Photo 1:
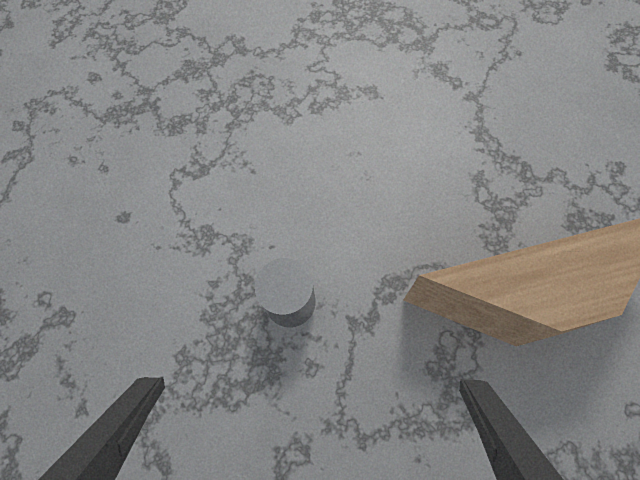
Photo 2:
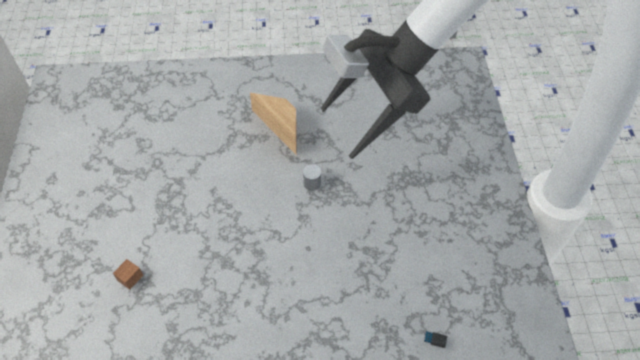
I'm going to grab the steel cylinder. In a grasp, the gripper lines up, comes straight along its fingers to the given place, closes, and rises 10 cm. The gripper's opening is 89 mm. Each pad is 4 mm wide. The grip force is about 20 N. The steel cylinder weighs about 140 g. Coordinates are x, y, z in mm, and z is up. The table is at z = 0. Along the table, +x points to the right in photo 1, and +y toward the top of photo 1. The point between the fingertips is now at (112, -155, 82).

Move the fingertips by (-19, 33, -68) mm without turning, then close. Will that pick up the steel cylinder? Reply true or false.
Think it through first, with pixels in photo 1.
Open fingertips: (191, 319) and (371, 320)
Their height above the table: 14 mm
Way in: clear.
The fingers overlap it by 4 mm from their tips.
They meet a corner or a slope.
That's too steep for friction to hold.
Answer: false
